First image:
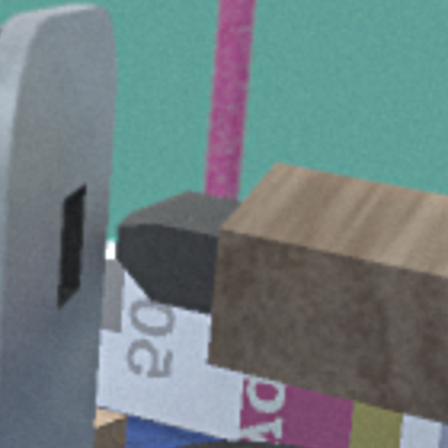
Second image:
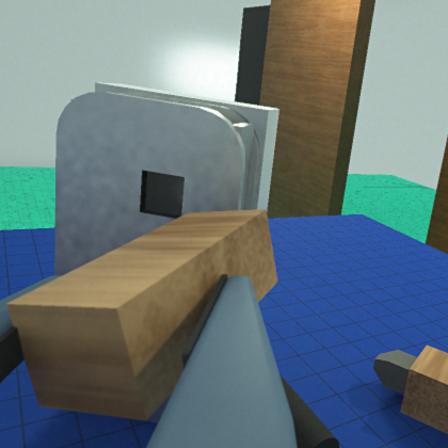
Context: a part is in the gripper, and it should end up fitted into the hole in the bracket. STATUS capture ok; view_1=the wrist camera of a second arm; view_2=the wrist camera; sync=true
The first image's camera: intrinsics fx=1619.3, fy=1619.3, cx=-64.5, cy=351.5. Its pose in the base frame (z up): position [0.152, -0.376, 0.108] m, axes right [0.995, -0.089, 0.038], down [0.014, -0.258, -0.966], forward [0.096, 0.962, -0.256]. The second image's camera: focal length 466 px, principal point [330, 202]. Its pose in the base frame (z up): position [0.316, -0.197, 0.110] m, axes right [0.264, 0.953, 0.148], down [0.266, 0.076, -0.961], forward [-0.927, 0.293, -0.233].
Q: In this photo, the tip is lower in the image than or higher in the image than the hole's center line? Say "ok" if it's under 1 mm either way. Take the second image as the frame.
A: lower
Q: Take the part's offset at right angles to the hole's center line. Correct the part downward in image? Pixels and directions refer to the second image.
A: No
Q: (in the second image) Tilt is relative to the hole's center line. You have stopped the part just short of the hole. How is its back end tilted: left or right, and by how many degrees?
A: Left, 11°
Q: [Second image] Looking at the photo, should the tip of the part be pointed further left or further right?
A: It should be pointed further left.
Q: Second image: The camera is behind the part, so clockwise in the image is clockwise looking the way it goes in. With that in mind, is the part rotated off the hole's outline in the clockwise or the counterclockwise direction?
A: It's rotated off in the counterclockwise direction.
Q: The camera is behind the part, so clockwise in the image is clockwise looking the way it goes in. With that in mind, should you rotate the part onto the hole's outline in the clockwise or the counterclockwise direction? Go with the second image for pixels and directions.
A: Rotate it in the clockwise direction.
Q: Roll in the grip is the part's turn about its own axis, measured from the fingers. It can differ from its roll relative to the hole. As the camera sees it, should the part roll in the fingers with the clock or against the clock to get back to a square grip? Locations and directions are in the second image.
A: with the clock
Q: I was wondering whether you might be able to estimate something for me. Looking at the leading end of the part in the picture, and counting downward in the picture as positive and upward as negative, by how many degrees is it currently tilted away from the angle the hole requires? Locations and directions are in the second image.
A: -4°
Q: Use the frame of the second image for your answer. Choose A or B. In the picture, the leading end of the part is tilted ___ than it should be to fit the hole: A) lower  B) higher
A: B
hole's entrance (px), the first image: [71, 246]
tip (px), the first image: [122, 235]
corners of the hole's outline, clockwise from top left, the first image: [63, 198], [86, 182], [79, 289], [56, 312]
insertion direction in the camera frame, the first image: [-0.96, -0.11, 0.26]
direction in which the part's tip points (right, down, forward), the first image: [-0.88, -0.24, 0.41]
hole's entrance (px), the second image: [161, 194]
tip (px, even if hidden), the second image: [261, 226]
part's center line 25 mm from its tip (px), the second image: [212, 261]
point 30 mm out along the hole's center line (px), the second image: [98, 223]
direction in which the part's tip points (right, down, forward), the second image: [0.30, -0.27, 0.92]
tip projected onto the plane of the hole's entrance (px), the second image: [262, 225]
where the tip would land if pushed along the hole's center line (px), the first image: [117, 234]
